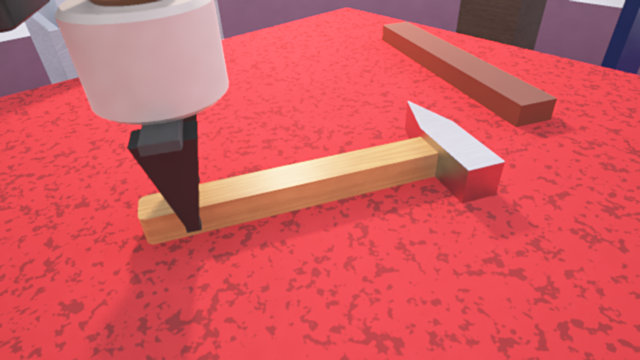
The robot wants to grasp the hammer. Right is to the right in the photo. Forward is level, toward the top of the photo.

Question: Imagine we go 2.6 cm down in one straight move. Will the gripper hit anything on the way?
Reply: Yes
